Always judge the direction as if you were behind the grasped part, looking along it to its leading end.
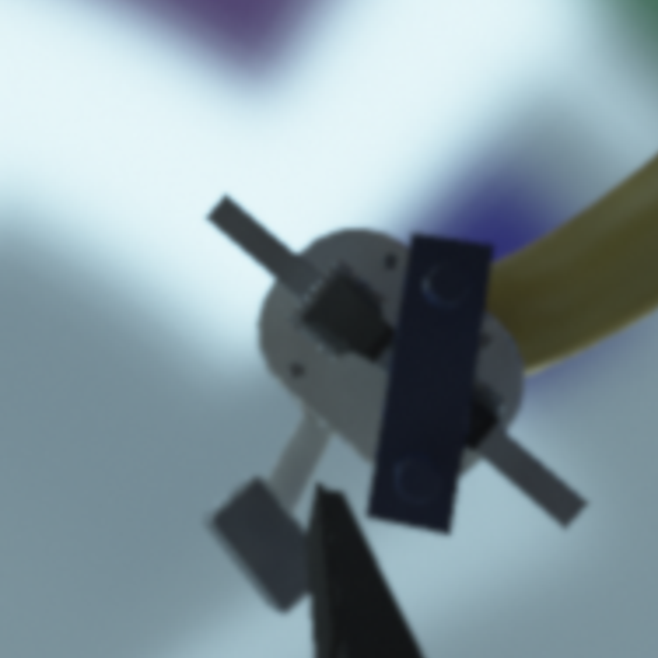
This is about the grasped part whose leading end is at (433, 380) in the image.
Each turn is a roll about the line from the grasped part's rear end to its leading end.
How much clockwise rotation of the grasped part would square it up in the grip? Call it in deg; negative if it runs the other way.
-31
